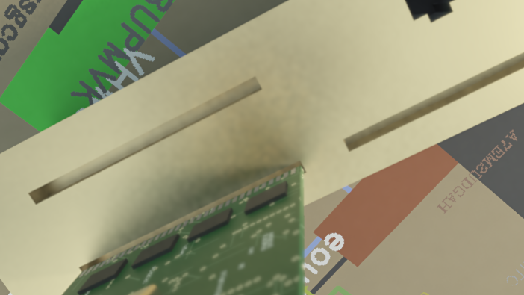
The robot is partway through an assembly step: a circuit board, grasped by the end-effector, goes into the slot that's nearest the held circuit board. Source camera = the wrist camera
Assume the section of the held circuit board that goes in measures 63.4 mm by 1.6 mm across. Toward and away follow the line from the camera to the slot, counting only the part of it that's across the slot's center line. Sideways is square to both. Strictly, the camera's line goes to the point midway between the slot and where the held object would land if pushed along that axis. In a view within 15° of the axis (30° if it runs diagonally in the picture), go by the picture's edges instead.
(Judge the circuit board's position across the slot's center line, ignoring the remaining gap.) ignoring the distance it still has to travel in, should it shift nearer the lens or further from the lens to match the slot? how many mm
further from the lens, 0.7 mm
